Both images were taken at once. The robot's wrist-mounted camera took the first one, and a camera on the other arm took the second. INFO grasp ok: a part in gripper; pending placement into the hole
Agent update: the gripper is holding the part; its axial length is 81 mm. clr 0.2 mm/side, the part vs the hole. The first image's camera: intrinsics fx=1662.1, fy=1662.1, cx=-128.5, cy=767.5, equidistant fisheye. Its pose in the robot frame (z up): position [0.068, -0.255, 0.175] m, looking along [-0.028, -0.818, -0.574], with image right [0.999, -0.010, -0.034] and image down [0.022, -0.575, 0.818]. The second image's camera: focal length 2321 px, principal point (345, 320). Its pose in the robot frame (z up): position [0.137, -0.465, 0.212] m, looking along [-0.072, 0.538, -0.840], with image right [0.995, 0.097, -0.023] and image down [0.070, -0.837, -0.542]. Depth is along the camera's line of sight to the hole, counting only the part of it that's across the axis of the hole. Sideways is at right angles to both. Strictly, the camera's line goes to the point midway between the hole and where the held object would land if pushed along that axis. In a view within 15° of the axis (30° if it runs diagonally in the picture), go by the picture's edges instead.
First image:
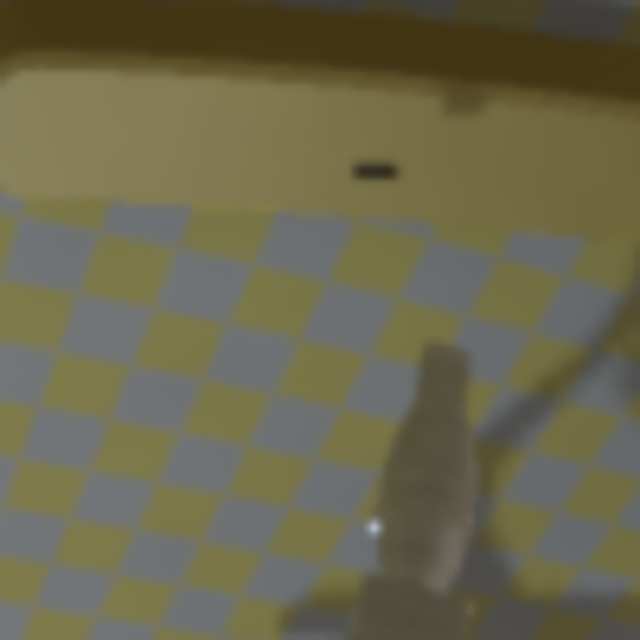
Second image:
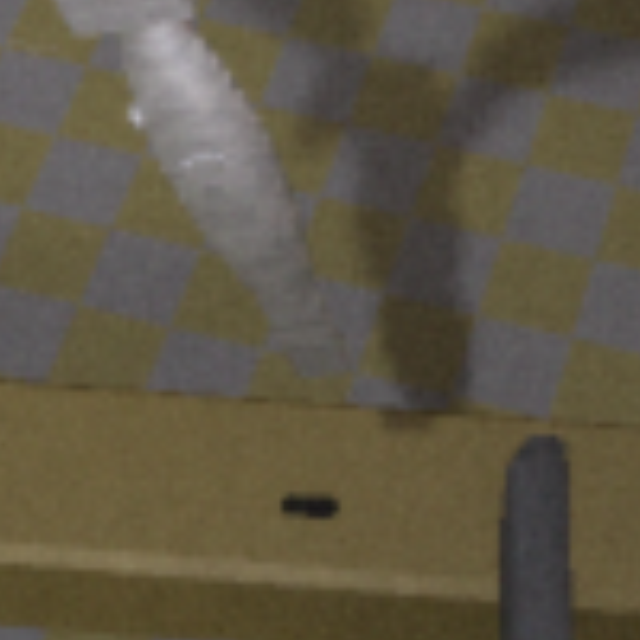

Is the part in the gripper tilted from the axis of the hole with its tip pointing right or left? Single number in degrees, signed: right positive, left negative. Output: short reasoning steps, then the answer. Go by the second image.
Tip at (325, 367)
30 mm back along its center line: (199, 119)
If it were straight, that would be at (313, 152)
The difference has a component of 112.8 px left
At about 13.46 px/mm, that's 112.8 / 13.46 = 8.4 mm
Its back end leans asin(8.4 / 30) = 16° that way, so its tip points right
Answer: 16

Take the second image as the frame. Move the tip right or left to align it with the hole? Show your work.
Tip at (325, 367), hole at (309, 506)
Gap along the axis ≈ 29.4 mm
Pushed straight in, it lands at (334, 529)
Its miss has a component of 23.8 px right
Scale that way ≈ 10.5 px/mm
Offset = 23.8 / 10.5 = 2.3 mm
Answer: Left

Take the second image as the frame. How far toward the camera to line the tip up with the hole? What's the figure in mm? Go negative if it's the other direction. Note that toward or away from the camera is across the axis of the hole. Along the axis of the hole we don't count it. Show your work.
The second image: tip at (325, 367), hole at (309, 506)
The first image: tip at (447, 353), hole at (375, 171)
Let g be the gap along the axis, d the offset away from the second image's camera, and s the offset to the right in the second image
s ≈ 2.3 mm
In the second image it looks 11.6 mm out along the axis: 0.47 g + 0.88 d - 0.01 s = 11.6
In the first image it looks 20.1 mm out along the axis: 0.59 g - 0.77 d + 0.23 s = 20.1
Solving: g = 29.7 mm, d = -2.7 mm
Answer: -2.7

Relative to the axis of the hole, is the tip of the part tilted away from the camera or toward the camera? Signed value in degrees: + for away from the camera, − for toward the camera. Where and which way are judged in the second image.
-10

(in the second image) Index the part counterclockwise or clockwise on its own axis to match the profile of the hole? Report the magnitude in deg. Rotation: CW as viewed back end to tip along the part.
Can't tell exactly from this view: somewhere between 3 degrees clockwise and 28 degrees counterclockwise. A closer look or another angle would help.

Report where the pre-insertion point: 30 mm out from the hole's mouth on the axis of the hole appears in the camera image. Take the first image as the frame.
(428, 338)

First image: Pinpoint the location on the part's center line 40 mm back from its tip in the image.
(412, 593)

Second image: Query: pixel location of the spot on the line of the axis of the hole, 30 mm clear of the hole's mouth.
(296, 337)

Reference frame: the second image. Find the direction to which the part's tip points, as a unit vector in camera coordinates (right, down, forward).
[0.31, 0.63, 0.71]

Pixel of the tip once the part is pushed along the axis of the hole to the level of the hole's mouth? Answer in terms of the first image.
(393, 189)

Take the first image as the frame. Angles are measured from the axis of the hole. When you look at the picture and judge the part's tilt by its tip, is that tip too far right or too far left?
The tip is too far right.
